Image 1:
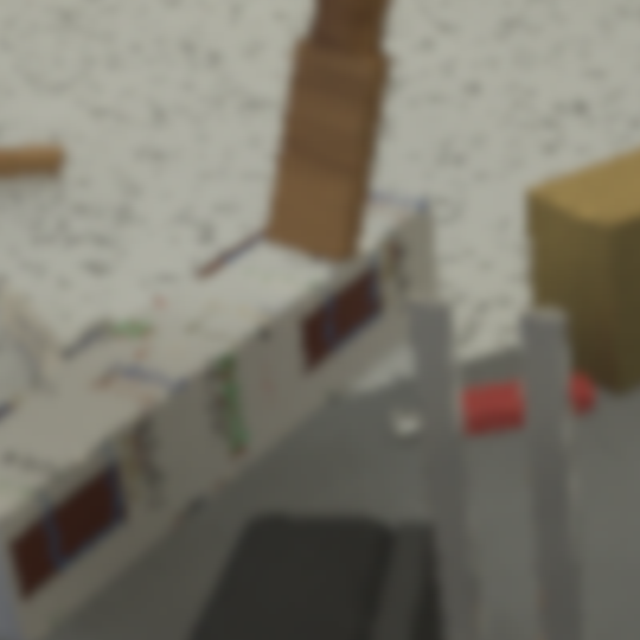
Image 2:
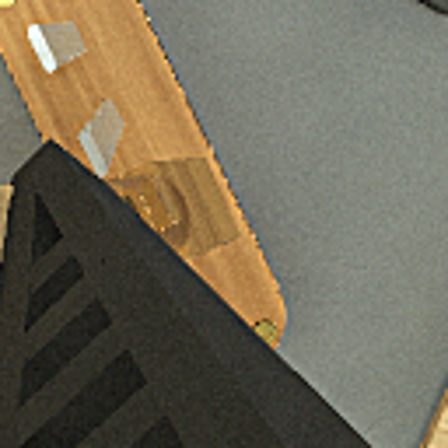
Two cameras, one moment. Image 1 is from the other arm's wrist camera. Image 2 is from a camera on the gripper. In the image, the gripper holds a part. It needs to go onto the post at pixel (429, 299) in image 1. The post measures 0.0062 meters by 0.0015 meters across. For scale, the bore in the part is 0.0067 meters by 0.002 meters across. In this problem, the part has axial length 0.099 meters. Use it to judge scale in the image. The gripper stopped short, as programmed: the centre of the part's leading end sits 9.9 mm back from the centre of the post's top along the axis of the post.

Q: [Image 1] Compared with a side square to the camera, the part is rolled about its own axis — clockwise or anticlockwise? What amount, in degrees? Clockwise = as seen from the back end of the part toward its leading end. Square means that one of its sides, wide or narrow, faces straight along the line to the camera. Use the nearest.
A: Hard to tell from this view: somewhere between 44.0 degrees clockwise and 10.0 degrees clockwise. A closer look or another angle would help.

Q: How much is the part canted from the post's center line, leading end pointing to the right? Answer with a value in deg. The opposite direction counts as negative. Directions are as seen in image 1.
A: -14.3

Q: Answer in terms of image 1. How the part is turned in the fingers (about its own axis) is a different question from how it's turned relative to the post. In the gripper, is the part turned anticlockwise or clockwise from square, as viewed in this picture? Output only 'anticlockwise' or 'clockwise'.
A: clockwise

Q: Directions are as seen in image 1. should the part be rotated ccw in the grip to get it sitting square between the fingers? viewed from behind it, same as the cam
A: yes

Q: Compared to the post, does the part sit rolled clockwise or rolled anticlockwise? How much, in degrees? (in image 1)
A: Anticlockwise, 0.3 degrees

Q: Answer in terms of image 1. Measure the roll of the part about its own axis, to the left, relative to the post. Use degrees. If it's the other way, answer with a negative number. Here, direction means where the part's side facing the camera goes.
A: -0.3

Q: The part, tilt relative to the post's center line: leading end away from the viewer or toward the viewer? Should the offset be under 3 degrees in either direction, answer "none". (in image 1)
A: Toward

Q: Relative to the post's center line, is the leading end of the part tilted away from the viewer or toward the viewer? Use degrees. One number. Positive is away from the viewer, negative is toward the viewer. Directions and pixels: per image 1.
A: -5.2

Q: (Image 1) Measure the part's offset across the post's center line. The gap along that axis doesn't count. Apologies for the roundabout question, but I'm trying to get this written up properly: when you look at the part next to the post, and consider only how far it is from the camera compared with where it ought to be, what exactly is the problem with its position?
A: It's too close to the camera

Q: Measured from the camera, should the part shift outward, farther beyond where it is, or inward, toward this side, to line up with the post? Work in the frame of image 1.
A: Outward
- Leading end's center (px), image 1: (311, 249)
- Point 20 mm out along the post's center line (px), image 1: (417, 149)
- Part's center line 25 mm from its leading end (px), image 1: (344, 46)
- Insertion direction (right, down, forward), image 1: [0.02, 0.93, 0.36]
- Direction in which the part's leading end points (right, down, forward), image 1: [-0.21, 0.95, 0.23]
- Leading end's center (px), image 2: (201, 206)
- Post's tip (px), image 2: (93, 153)
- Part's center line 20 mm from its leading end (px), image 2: (158, 216)
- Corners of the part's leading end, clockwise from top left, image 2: (161, 177), (204, 155), (242, 235), (198, 256)
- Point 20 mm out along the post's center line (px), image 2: (84, 171)
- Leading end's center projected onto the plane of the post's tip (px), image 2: (199, 195)
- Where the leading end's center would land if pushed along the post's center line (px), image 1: (320, 323)
